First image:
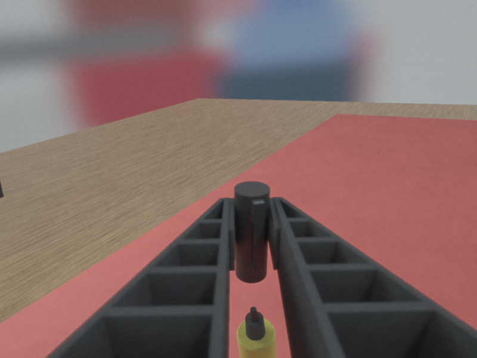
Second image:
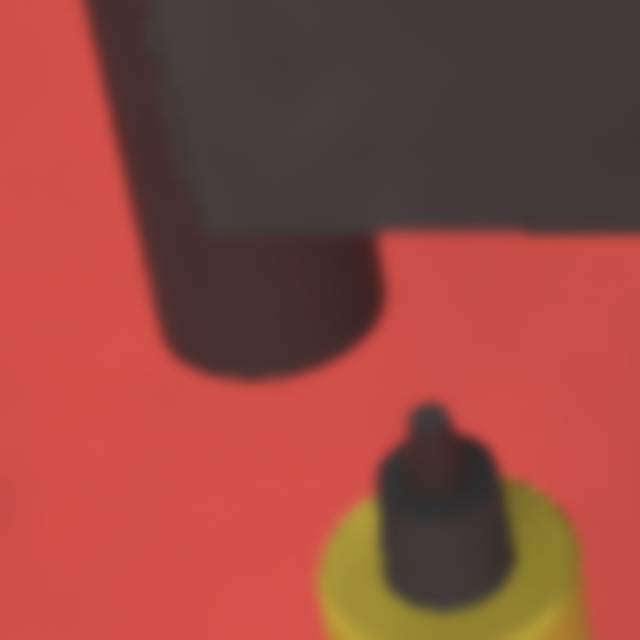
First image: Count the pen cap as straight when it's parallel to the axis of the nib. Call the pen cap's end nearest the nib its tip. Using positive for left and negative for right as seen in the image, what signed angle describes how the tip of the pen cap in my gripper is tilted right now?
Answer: 5°
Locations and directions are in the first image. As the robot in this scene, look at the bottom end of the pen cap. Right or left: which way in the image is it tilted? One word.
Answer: left
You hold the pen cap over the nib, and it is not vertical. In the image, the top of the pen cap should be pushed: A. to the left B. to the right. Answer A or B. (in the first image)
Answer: A
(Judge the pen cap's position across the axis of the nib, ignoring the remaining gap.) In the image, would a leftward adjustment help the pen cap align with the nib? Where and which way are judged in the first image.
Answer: Yes
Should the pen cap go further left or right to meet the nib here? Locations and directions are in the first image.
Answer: left
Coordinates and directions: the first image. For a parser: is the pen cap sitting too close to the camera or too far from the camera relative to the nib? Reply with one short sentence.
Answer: It is too far from the camera.
